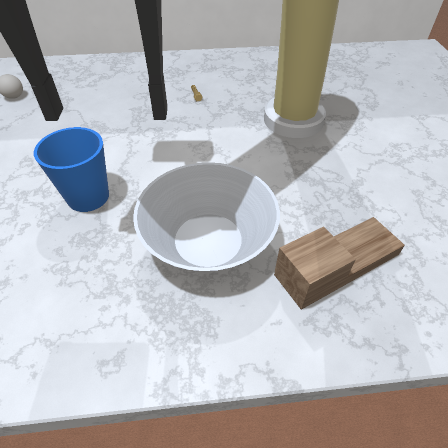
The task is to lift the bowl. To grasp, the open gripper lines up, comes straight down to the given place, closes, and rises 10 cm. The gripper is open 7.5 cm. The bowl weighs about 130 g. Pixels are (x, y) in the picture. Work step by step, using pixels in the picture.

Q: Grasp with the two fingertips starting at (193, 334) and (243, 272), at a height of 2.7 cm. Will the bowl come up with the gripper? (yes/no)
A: Way in: a finger hits the bowl at (255, 256).
Answer: no
